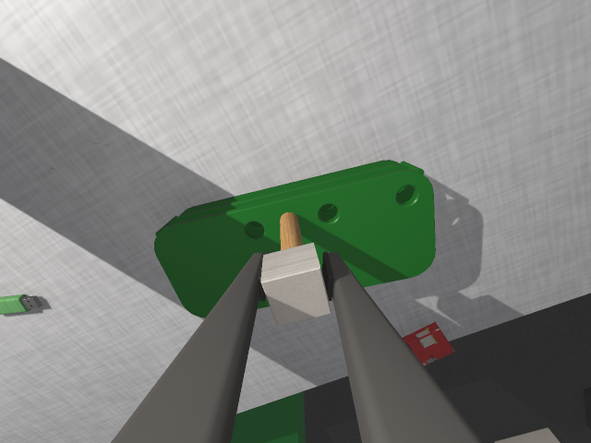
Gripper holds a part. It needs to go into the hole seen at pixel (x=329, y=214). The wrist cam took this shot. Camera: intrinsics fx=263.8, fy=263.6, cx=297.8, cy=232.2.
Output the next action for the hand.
Tilt the part's rear end 4 deg left, pivoting on its leading end. Move the part 28 mm right. Then slide it straight in.
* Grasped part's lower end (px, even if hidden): [289, 220]
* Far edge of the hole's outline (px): [329, 223]
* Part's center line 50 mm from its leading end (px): [293, 256]
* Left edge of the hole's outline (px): [319, 215]
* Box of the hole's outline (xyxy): [319, 204, 338, 223]
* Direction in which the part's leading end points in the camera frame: [-0.07, -0.41, 0.91]
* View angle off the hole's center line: 22 deg
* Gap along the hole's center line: 2 mm
